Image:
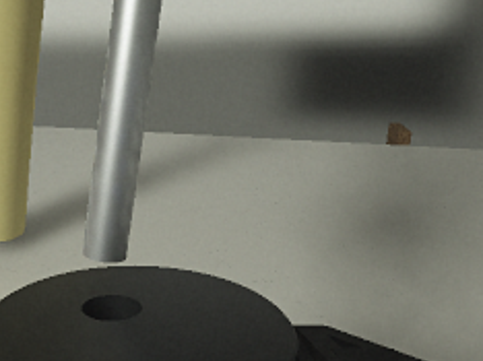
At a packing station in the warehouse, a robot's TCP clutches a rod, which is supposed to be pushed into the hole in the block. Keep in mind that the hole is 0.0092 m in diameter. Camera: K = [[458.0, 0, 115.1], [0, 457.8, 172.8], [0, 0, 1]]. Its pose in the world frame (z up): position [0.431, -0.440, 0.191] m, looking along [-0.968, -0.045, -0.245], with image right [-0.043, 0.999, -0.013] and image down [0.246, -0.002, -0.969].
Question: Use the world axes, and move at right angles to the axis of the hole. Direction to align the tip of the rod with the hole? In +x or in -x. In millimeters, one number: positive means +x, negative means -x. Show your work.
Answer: Move right ≈ 1.0 mm, along [-0.07, 1.00, 0.00]
Move away from the camera ≈ -10.3 mm, along [-0.99, -0.07, -0.11]
x: 1.0 × -0.07 + -10.3 × -0.99 = 10.1 mm
So: +10.1
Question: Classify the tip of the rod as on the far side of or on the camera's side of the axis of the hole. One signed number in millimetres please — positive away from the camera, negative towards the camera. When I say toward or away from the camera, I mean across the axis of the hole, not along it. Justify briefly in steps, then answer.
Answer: Tip at (104, 254), hole at (111, 307)
Gap along the axis ≈ 4.8 mm
Pushed straight in, it lands at (104, 281)
Its miss has a component of 25.3 px away from the camera
Scale that way ≈ 2.45 px/mm
Offset = 25.3 / 2.45 = 10.3 mm
So: +10.3
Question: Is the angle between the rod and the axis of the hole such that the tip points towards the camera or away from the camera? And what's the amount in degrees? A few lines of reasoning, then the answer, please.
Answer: If it were straight, the rod would be seen about 72° from end-on
It's seen about 71° from end-on
Its tail end leans 72 - 71 = 1° towards the camera, so its tip points away from the camera
So: Away, 1°
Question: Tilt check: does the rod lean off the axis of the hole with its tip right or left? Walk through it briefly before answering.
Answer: Tip at (104, 254)
30 mm back along its center line: (127, 77)
If it were straight, that would be at (101, 75)
The difference has a component of 25.9 px right
At about 6.19 px/mm, that's 25.9 / 6.19 = 4.2 mm
Its tail end leans asin(4.2 / 30) = 8° that way, so its tip points left
So: Left
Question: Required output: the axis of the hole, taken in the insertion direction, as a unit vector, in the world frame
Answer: [0.11, 0.00, -0.99]
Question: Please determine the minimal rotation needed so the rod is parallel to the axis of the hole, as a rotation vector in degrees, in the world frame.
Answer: [8, -1, 1]
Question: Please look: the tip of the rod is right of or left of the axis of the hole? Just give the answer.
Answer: Left
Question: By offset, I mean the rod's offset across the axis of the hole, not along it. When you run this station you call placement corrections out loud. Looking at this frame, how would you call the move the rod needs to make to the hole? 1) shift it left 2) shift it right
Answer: 2
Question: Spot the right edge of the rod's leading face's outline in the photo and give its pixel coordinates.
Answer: (126, 257)
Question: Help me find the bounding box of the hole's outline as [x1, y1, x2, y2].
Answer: [81, 295, 141, 320]
